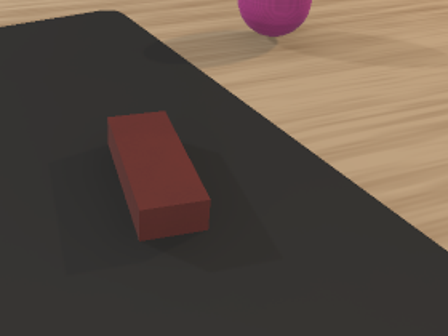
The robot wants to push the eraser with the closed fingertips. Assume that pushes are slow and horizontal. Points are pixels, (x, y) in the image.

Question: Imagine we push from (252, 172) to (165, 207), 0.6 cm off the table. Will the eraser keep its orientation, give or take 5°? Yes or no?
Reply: No
